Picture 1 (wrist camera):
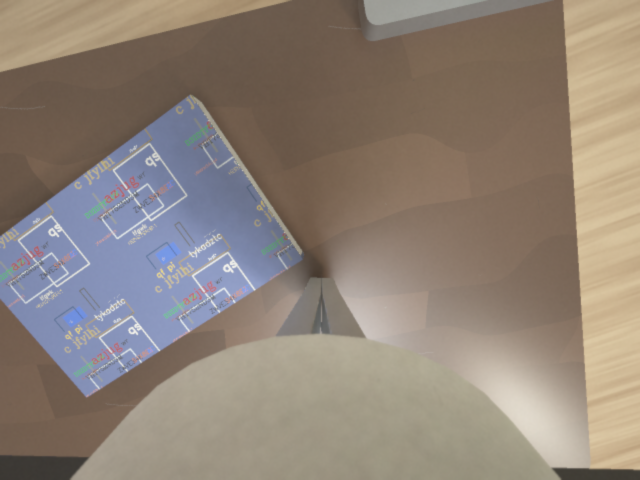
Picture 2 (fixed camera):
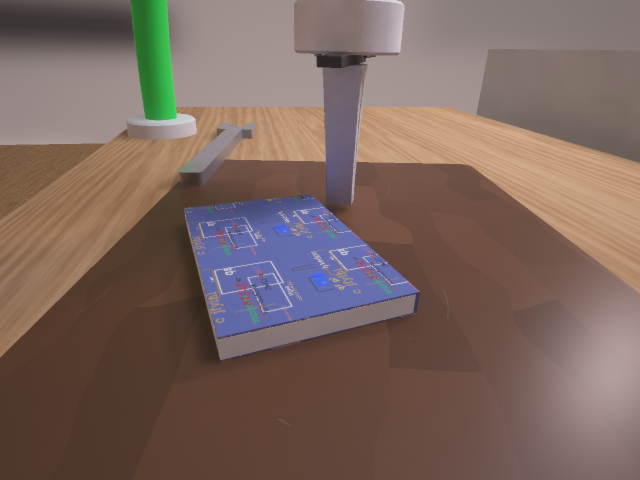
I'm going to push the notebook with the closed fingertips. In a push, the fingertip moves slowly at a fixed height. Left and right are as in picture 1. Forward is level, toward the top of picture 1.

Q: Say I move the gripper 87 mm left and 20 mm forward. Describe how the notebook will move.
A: It slides, and turns counterclockwise by about 20° (seen from above).
